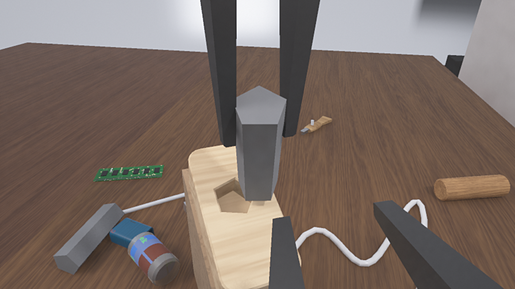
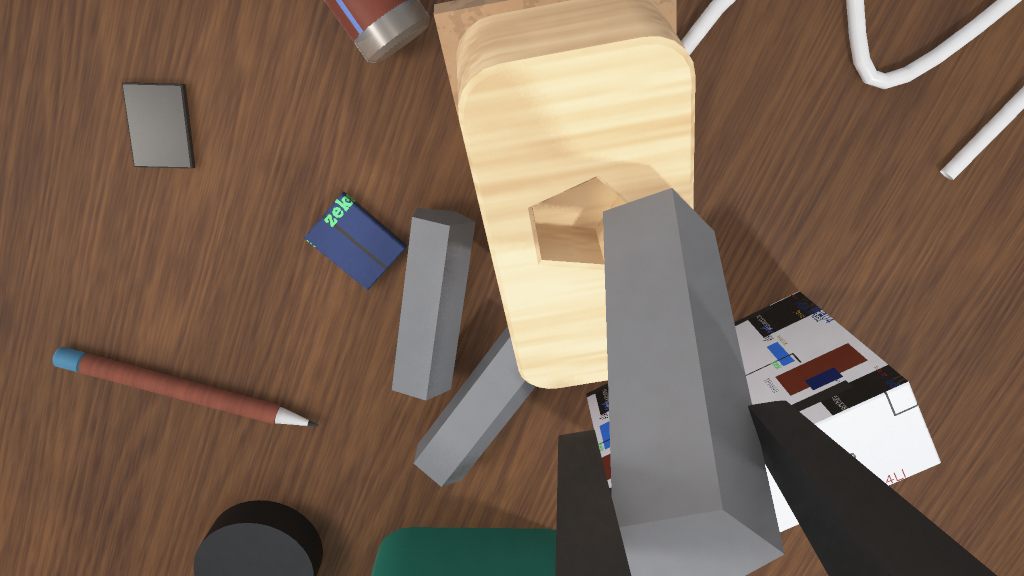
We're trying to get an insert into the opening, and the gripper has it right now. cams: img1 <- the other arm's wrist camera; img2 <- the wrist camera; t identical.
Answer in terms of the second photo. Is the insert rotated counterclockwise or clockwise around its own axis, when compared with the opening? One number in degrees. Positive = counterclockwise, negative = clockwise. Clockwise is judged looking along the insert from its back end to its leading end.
0

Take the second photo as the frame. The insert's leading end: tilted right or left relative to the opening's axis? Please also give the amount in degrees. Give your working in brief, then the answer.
Leading end at x=653, y=235
50 mm back along its center line: x=673, y=412
If it were straight, that would be at x=717, y=408
The difference has a component of 42.9 px left
At about 5.74 px/mm, that's 42.9 / 5.74 = 7.5 mm
Its back end leans asin(7.5 / 50) = 9° that way, so its leading end points right
Answer: right, 9°

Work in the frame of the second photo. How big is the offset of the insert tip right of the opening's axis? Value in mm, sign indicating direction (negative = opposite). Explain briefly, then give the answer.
Leading end at x=653, y=235, opening at x=583, y=228
Gap along the axis ≈ 7.2 mm
Pushed straight in, it lands at x=646, y=217
Its miss has a component of 63.3 px right
Scale that way ≈ 4.24 px/mm
Offset = 63.3 / 4.24 = 14.9 mm
Answer: +14.9
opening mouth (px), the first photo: x=234, y=196
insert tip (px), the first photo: x=257, y=185
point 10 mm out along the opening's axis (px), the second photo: x=590, y=255
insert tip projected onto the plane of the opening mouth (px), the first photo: x=256, y=191

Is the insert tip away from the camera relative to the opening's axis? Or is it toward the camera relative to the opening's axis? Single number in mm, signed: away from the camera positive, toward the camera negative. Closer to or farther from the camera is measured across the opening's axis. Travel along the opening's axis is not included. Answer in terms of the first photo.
+7.8

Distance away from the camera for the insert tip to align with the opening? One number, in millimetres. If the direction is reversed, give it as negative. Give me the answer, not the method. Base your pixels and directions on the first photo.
-7.8

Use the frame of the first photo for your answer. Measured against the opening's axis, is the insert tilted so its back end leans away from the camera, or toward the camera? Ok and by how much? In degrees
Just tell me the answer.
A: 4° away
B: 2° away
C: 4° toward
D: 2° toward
C

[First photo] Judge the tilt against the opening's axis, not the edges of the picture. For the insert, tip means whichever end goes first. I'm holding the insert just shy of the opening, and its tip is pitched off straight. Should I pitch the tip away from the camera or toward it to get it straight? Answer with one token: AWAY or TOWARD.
TOWARD
